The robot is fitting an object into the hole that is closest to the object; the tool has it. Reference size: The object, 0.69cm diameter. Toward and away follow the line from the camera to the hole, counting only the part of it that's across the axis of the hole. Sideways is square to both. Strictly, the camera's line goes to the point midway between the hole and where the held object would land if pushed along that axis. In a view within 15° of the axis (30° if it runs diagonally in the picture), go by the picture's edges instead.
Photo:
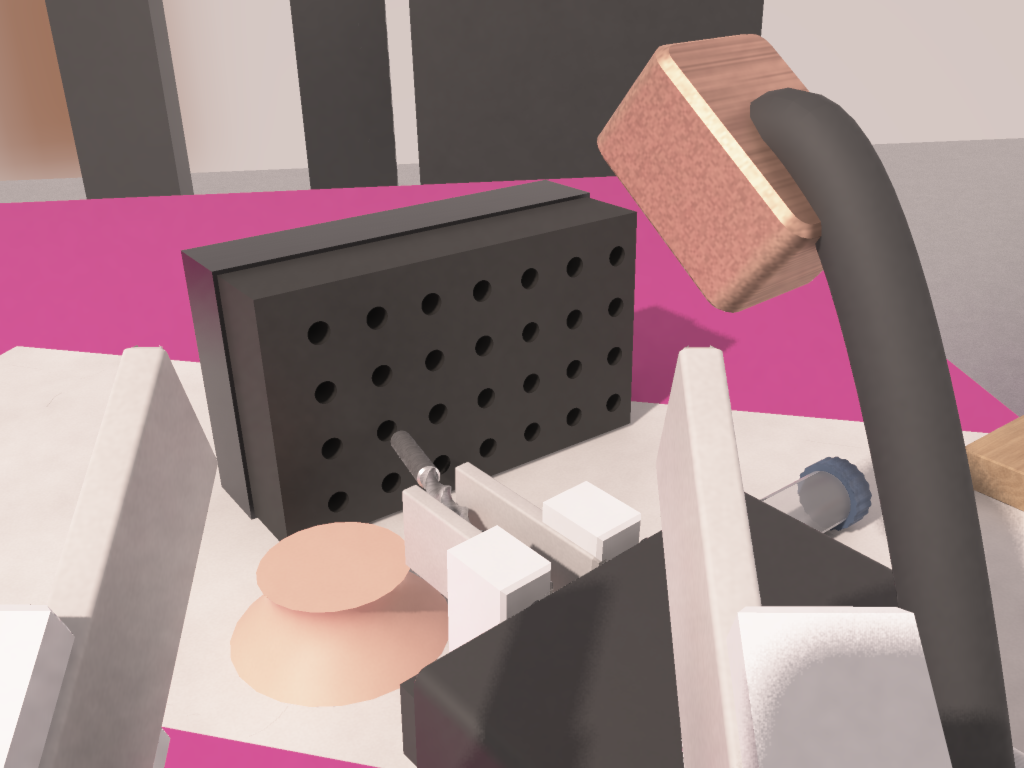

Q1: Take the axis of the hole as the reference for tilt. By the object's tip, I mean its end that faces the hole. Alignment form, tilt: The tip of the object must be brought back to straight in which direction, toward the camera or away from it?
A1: The tip must be brought back 19° toward the camera.
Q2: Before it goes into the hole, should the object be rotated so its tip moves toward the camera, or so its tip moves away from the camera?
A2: It should be rotated so its tip moves toward the camera.
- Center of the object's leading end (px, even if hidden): (400, 440)
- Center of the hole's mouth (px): (386, 430)
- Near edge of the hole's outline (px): (379, 425)
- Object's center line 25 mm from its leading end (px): (417, 462)
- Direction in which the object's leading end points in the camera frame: [-0.31, -0.23, 0.92]
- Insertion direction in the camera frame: [-0.59, -0.33, 0.74]
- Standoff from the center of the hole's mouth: 8 mm
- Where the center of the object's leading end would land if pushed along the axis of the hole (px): (388, 431)
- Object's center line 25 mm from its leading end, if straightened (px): (440, 470)
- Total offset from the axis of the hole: 1 mm
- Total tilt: 20 degrees
